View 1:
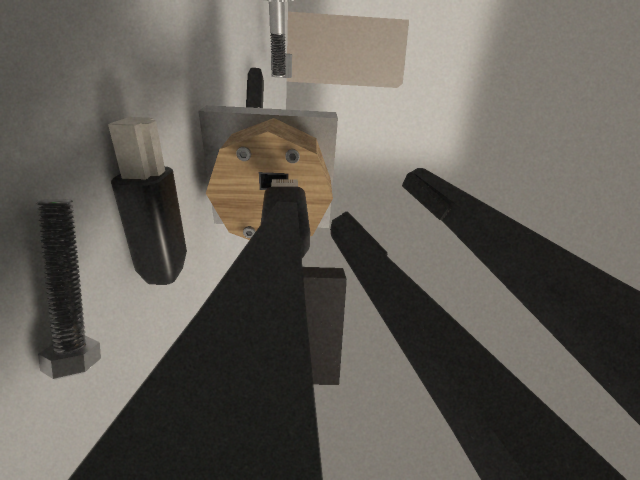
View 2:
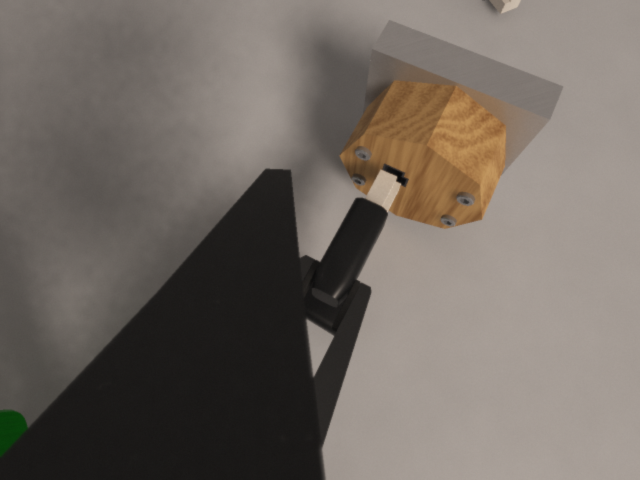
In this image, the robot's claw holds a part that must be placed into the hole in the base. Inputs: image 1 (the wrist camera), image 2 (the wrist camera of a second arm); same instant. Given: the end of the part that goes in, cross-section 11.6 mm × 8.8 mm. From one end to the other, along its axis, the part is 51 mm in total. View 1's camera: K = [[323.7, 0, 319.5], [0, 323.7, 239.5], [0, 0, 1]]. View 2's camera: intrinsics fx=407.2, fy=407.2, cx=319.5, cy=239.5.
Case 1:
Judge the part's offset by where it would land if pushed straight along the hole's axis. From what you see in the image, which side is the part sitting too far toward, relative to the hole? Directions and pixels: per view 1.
The right
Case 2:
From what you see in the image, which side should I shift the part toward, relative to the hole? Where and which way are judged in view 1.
The left
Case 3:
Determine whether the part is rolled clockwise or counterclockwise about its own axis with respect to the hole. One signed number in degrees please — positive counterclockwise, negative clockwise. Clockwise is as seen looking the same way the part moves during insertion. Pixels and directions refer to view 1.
1
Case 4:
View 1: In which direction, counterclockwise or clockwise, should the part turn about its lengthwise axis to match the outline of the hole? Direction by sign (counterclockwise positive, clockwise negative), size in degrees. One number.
-1
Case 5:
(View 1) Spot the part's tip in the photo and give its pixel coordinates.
(285, 186)
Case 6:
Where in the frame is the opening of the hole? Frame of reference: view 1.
(273, 181)
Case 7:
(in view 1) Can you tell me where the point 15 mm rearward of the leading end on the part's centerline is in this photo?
(285, 200)
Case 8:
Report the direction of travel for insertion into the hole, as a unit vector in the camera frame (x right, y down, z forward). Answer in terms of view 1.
[-0.02, -0.54, 0.84]
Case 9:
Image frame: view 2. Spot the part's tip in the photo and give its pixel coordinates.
(386, 180)
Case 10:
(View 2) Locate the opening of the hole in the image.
(391, 176)
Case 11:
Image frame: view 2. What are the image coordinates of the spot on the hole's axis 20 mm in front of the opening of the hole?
(370, 218)
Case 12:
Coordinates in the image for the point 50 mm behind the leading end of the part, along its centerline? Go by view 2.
(326, 294)
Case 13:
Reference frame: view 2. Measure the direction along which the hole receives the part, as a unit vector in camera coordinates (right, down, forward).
[0.46, -0.84, 0.27]
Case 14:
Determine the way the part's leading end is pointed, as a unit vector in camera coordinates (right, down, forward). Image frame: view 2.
[0.46, -0.82, 0.34]
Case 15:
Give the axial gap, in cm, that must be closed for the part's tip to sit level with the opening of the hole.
0.57 cm
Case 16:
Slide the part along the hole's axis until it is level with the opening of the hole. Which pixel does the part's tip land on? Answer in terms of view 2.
(393, 168)
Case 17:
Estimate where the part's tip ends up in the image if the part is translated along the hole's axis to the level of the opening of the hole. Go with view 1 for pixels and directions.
(285, 181)
